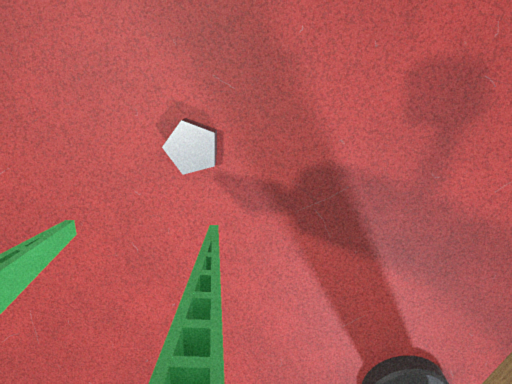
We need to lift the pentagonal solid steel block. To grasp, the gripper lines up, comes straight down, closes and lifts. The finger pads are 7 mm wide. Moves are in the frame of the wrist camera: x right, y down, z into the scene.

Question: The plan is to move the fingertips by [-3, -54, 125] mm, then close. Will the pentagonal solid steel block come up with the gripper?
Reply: Yes

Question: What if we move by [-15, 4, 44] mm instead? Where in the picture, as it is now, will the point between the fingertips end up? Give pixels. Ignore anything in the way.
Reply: [141, 227]

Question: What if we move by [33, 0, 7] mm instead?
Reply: [216, 228]

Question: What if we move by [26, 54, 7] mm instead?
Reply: [202, 341]

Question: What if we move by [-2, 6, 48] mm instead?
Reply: [166, 230]
